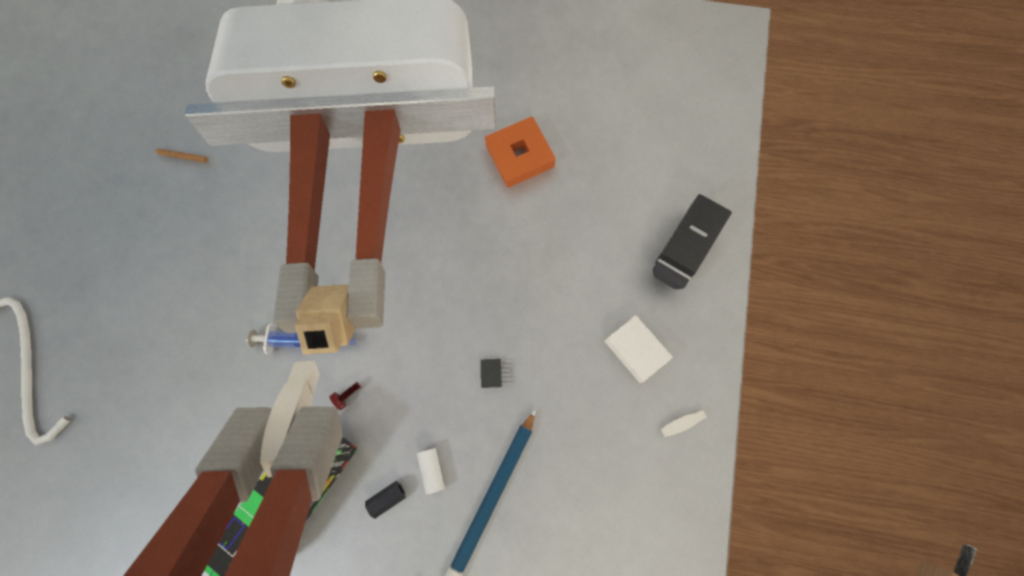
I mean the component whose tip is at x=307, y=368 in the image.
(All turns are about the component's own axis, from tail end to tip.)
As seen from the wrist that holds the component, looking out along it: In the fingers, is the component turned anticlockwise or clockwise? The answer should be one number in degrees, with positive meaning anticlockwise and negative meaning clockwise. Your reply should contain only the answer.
4.2
